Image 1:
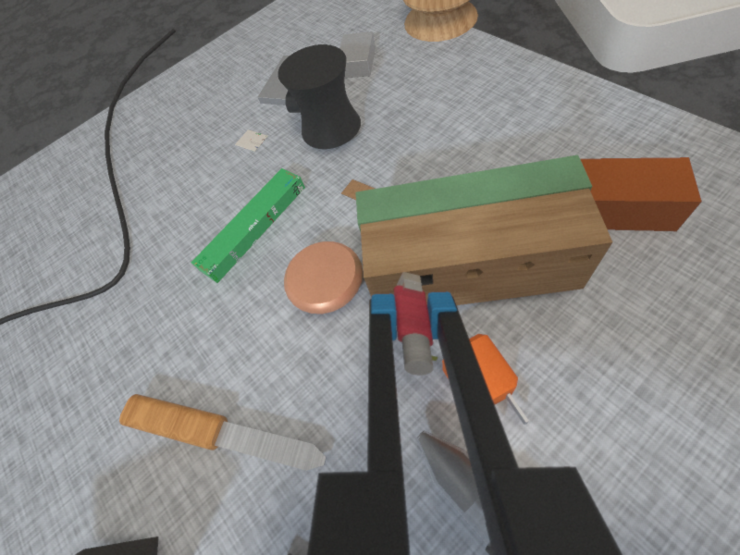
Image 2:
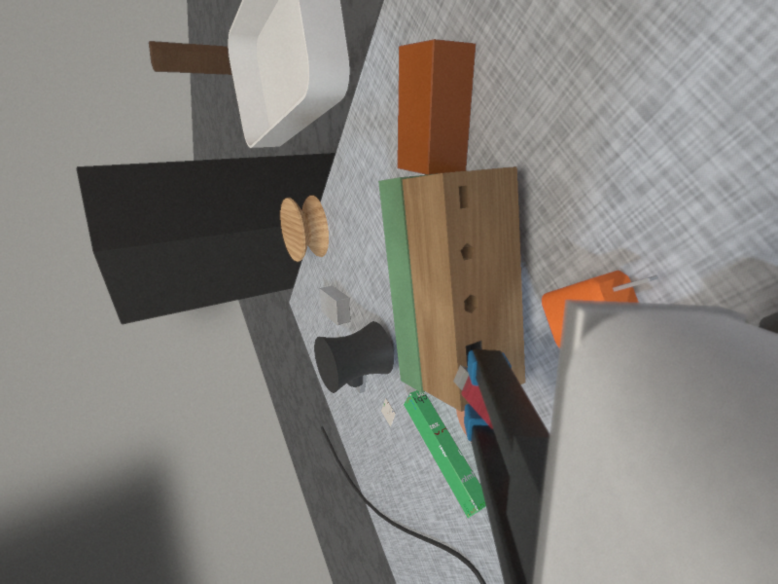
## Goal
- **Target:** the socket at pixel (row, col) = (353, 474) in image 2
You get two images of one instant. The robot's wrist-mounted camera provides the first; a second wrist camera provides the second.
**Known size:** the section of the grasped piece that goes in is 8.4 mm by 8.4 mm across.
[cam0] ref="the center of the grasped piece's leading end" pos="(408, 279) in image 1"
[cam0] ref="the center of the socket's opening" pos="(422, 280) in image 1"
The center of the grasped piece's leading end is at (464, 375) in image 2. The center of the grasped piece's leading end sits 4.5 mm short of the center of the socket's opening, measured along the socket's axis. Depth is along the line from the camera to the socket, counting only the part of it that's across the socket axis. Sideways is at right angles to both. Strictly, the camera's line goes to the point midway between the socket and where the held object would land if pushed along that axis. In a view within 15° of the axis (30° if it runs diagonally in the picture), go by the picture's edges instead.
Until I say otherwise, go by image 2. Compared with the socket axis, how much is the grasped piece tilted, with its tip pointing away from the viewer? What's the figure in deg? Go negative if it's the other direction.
16

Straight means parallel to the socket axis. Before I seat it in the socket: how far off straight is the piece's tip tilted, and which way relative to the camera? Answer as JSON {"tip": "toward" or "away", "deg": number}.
{"tip": "away", "deg": 16}

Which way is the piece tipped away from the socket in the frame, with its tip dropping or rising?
rising

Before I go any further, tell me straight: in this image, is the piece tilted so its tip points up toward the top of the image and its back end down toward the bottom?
Yes

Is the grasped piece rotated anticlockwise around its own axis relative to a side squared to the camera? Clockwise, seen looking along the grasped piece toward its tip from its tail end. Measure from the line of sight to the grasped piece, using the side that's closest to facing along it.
Yes

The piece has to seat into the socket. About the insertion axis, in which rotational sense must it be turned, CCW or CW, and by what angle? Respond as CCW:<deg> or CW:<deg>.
CCW:29

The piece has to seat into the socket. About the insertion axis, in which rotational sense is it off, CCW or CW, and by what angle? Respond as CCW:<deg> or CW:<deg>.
CW:29

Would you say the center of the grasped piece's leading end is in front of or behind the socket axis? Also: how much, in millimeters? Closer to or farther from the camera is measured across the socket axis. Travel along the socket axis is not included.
5.5 mm in front

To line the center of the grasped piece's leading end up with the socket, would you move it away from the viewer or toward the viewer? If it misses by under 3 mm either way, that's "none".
Away

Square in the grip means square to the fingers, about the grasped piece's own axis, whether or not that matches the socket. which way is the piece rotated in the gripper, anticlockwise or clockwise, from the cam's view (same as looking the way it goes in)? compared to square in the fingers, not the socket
clockwise

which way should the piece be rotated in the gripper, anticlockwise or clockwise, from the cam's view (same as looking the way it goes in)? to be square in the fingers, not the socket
anticlockwise
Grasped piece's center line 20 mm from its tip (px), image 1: (411, 310)
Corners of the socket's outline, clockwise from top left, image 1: (412, 277), (431, 274), (432, 283), (413, 286)
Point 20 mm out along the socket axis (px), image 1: (428, 317)
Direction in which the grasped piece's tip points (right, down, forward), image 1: [-0.01, -0.66, 0.75]
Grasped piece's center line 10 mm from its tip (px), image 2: (472, 383)
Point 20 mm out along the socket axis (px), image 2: (504, 364)
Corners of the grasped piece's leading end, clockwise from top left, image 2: (460, 365), (474, 370), (467, 385), (453, 380)
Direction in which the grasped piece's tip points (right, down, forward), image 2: [-0.22, -0.19, 0.96]
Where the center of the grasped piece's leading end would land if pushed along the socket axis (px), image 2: (457, 372)
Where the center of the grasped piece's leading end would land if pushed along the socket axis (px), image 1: (407, 271)

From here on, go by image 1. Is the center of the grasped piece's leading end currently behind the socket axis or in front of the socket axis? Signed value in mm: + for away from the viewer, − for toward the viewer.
-11.1

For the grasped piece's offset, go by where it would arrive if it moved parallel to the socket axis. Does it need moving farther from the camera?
Yes.
